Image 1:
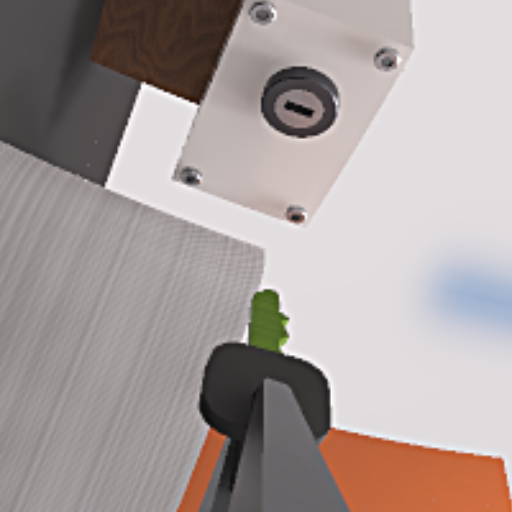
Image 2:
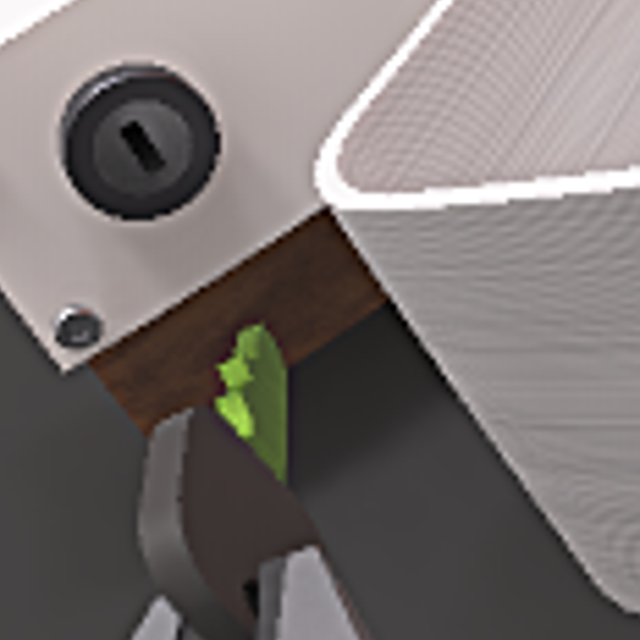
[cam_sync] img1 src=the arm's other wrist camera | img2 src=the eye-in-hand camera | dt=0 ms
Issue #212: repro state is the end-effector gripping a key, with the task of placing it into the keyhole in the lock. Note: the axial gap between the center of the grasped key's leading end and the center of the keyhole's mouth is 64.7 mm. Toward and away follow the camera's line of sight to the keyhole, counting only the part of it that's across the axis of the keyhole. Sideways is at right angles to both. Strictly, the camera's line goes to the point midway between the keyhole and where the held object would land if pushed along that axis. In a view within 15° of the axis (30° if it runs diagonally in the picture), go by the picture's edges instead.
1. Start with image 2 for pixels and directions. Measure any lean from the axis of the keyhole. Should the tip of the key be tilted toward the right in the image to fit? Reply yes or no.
no

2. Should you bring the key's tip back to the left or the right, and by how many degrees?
The left, 19°

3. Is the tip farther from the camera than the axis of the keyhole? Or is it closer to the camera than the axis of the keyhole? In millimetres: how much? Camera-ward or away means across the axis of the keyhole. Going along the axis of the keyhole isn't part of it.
Closer, 1.1 mm
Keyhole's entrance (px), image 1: (299, 109)
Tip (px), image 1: (270, 294)
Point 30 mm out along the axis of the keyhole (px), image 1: (285, 183)
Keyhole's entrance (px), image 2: (142, 148)
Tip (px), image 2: (256, 336)
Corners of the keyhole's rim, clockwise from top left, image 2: (117, 131), (135, 119), (167, 165), (149, 177)
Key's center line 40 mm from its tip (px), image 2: (238, 625)
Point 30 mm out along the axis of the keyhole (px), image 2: (190, 222)
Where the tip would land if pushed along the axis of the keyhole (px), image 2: (134, 145)
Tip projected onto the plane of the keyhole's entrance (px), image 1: (303, 108)
